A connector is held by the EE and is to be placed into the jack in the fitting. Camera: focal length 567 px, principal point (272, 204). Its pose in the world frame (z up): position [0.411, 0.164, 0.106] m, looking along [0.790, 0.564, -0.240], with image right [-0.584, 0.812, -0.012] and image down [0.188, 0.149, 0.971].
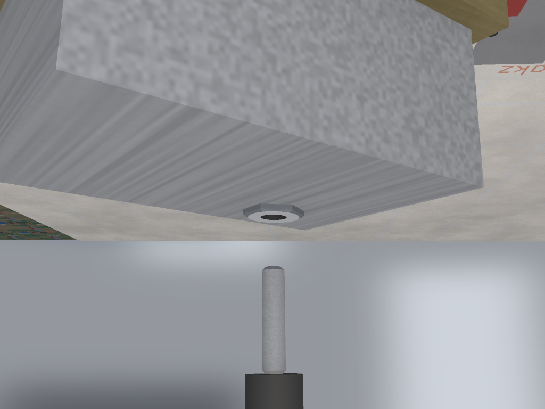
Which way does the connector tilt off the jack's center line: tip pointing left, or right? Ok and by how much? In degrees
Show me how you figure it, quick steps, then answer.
Tip at (273, 267)
20 mm back along its center line: (274, 386)
If it were straight, that would be at (271, 386)
The difference has a component of 2.3 px right
At about 5.98 px/mm, that's 2.3 / 5.98 = 0.4 mm
Its rear end leans asin(0.4 / 20) = 1° that way, so its tip points left
So: Left, 1 degree
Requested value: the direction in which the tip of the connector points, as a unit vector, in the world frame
[0.03, 0.00, -1.00]
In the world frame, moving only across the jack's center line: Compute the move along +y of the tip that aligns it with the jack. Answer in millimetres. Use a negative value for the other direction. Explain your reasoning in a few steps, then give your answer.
Move right ≈ 0.0 mm, along [-0.58, 0.81, 0.00]
Move farther from the camera ≈ 0.6 mm, along [0.81, 0.58, 0.00]
y: 0.0 × 0.81 + 0.6 × 0.58 = 0.3 mm
So: 0.3
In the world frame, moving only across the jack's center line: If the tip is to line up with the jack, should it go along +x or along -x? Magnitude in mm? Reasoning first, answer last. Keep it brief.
Move right ≈ 0.0 mm, along [-0.58, 0.81, 0.00]
Move farther from the camera ≈ 0.6 mm, along [0.81, 0.58, 0.00]
x: 0.0 × -0.58 + 0.6 × 0.81 = 0.5 mm
So: +x, 0.5 mm
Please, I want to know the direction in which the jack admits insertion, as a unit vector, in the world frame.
[0.00, 0.00, -1.00]
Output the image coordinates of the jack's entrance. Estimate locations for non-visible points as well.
(273, 217)
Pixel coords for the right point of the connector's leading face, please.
(281, 267)
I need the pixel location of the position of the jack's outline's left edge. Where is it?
(260, 217)
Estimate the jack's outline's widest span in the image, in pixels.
26 px
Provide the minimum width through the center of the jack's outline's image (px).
6 px
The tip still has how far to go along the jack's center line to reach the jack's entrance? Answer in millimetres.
9.2 mm
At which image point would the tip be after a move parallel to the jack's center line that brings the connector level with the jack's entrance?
(273, 216)
